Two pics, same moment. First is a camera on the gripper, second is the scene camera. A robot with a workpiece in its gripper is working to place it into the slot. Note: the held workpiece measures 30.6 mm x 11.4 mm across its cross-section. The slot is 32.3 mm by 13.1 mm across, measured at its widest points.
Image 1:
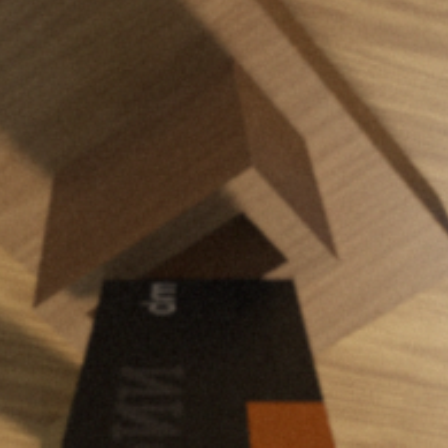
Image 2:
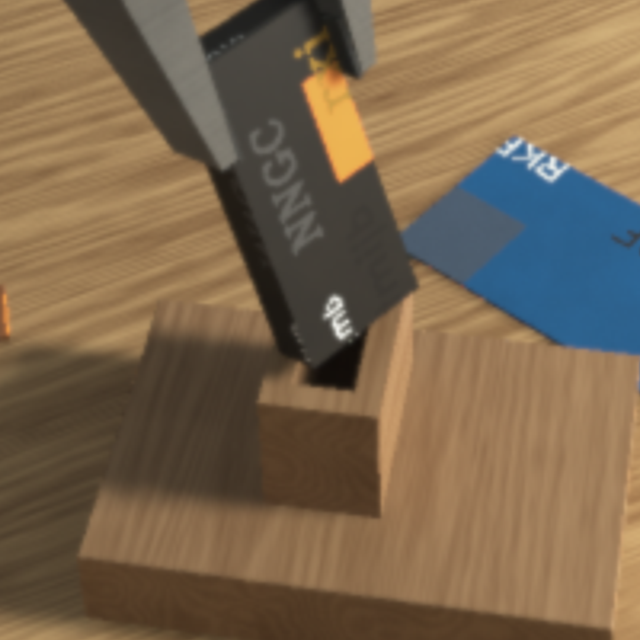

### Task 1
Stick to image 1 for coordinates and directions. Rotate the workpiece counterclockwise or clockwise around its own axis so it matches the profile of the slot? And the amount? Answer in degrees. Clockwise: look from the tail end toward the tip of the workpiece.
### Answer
38° counterclockwise
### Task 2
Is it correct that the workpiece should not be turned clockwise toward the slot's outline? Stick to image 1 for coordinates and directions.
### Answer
Yes
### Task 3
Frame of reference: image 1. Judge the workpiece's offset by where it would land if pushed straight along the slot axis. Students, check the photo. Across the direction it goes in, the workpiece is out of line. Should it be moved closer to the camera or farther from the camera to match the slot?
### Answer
Closer
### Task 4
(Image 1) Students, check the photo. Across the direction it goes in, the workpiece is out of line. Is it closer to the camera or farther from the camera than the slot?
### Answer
Farther
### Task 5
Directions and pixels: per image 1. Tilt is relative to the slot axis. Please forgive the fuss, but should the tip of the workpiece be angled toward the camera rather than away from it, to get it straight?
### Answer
Yes
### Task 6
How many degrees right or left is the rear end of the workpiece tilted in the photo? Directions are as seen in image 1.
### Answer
2° left.
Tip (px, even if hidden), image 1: [198, 312]
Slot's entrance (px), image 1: [186, 287]
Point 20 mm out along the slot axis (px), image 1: [192, 401]
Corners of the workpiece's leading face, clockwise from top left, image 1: [108, 281], [289, 280], [289, 343], [107, 344]
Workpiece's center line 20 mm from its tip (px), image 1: [198, 385]
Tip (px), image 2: [351, 322]
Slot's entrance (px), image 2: [337, 330]
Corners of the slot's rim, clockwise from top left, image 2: [320, 271], [380, 278], [354, 391], [292, 384]
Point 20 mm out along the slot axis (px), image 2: [335, 263]
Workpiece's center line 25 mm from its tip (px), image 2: [314, 224]
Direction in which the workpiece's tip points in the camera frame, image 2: [0.31, 0.86, 0.40]
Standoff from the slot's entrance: 3 mm
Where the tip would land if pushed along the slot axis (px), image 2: [351, 331]
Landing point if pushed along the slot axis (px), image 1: [197, 298]
